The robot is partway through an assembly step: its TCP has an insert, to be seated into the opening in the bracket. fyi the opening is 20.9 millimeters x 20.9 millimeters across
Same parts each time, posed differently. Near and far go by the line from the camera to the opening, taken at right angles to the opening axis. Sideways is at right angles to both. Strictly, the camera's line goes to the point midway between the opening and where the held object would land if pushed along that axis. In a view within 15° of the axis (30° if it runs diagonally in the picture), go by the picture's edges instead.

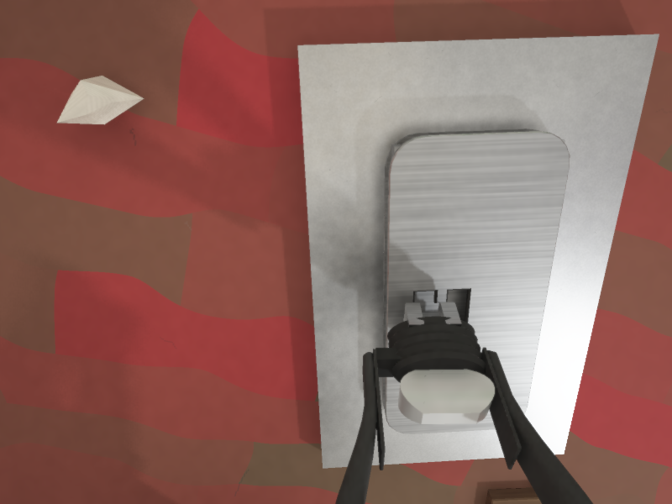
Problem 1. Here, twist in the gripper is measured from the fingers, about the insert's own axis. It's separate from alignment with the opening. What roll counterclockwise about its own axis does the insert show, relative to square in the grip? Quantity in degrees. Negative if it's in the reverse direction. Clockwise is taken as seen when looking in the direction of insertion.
0
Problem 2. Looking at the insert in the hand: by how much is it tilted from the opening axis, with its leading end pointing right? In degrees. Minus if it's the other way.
10
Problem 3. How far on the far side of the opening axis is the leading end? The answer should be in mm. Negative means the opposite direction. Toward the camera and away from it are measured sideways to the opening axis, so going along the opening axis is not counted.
-3
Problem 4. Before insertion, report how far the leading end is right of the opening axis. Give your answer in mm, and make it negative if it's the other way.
-5
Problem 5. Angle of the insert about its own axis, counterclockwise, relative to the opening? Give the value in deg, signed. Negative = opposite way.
0
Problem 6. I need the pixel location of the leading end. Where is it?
(427, 318)

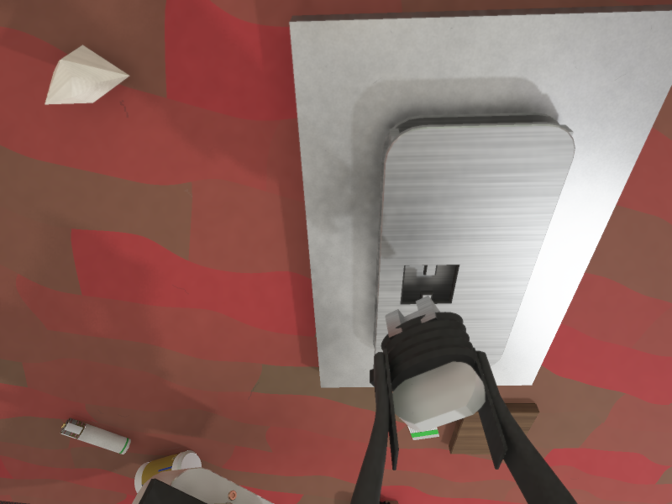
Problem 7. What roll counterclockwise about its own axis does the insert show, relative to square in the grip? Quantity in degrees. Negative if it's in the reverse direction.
31
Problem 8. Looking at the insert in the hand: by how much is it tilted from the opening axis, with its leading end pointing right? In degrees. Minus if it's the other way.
-3
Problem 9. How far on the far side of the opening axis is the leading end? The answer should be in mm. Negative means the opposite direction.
-2
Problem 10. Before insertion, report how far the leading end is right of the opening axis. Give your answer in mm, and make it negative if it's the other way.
-7
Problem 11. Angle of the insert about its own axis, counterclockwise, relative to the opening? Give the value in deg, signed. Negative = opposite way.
31
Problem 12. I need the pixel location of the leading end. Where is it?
(416, 318)

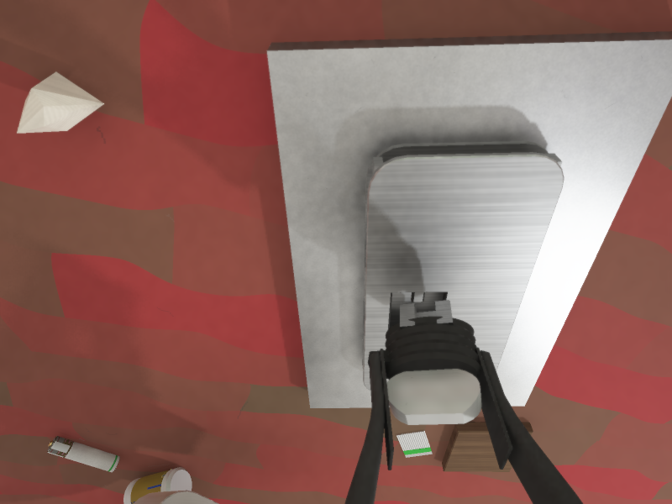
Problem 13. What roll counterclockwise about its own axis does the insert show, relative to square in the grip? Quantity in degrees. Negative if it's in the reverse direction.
13
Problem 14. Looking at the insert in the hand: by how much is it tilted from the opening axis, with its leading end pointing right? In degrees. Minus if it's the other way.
6
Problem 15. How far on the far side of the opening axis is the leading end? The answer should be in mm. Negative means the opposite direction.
-5
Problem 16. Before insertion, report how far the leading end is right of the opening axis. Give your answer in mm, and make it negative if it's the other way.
4
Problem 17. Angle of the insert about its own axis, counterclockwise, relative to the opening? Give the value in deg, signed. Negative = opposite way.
13
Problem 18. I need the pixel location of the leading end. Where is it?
(427, 318)

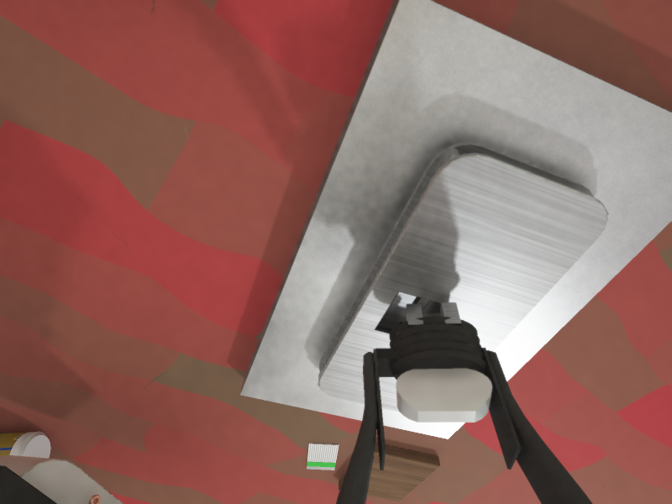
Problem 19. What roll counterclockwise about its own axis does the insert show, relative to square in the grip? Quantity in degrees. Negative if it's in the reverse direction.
5
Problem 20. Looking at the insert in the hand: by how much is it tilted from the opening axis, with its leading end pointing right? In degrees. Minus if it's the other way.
3
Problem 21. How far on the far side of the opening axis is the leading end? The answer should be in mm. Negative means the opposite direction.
0
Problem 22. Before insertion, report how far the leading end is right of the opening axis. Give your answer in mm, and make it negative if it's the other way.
7
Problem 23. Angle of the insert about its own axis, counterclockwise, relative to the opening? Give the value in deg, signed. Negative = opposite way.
27
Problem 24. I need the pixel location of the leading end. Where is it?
(430, 319)

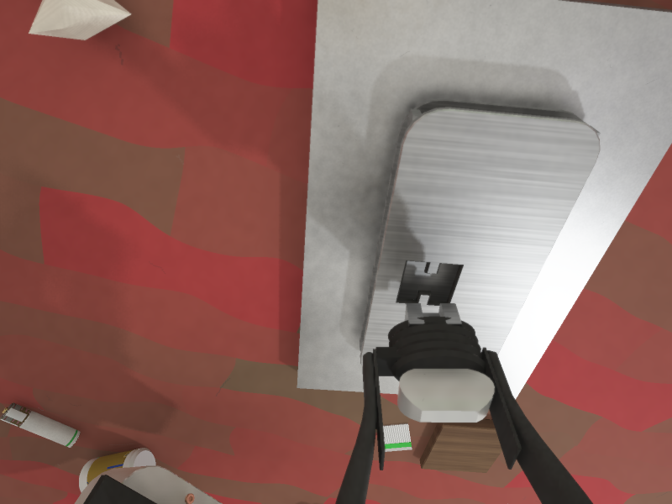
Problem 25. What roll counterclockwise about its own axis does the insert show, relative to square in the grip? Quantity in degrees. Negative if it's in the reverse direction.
0
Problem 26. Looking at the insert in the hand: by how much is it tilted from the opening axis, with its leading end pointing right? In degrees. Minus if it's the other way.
0
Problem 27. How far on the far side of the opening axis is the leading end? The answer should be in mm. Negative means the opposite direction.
7
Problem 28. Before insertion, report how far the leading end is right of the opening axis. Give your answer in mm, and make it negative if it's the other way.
-3
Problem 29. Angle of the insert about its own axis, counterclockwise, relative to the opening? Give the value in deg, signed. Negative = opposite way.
7
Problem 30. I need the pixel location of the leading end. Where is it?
(428, 319)

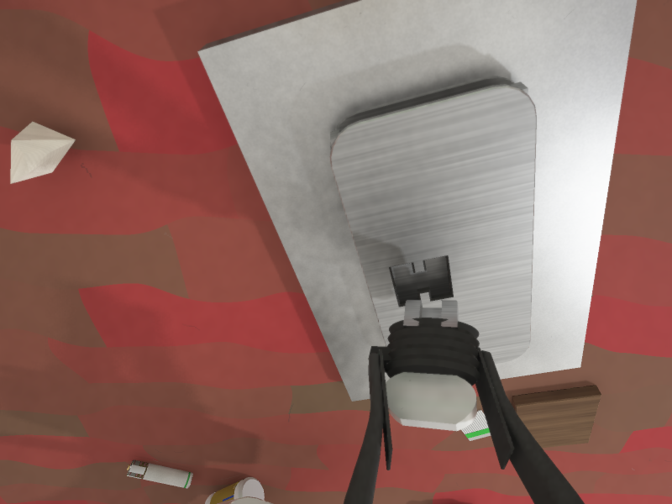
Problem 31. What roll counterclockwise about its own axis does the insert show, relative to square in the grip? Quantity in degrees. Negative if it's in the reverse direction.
14
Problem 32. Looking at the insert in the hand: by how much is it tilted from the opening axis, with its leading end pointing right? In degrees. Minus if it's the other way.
14
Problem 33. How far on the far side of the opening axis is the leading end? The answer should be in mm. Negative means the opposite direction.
6
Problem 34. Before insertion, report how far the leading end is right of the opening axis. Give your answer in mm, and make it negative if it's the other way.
1
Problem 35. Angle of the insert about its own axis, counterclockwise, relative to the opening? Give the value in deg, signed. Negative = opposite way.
-1
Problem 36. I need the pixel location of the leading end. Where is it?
(433, 313)

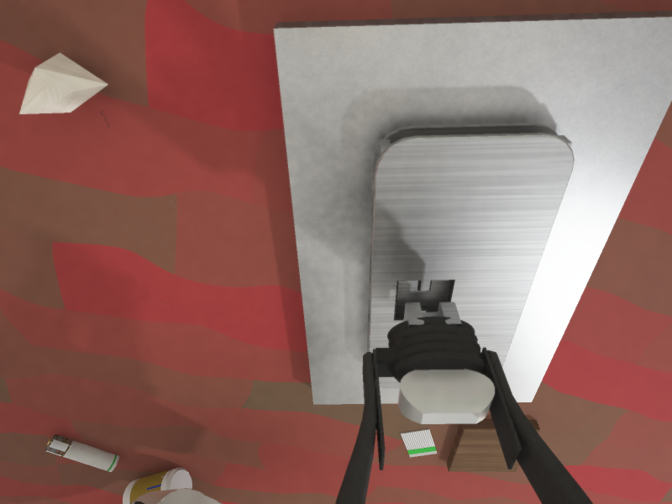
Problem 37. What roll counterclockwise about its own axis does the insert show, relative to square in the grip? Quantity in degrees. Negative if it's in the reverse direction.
0
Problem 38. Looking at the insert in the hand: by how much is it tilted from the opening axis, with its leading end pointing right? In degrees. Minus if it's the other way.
0
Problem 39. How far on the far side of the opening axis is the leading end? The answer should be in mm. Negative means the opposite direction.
0
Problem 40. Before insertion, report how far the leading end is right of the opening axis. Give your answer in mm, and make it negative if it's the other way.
0
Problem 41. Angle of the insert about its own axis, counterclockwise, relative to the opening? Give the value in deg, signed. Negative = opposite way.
0
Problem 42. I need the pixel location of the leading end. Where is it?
(427, 318)

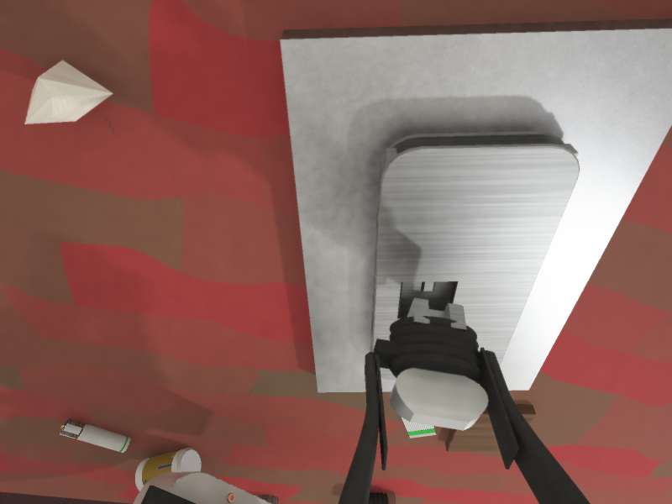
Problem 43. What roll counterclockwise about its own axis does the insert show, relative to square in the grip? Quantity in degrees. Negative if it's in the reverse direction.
-8
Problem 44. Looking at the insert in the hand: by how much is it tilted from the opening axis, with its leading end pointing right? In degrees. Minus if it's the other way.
7
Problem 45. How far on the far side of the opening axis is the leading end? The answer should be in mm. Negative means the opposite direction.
-5
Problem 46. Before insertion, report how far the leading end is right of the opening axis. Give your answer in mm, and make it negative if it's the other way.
1
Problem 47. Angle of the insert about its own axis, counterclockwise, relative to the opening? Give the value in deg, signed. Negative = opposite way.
-8
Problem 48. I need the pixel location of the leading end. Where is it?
(431, 315)
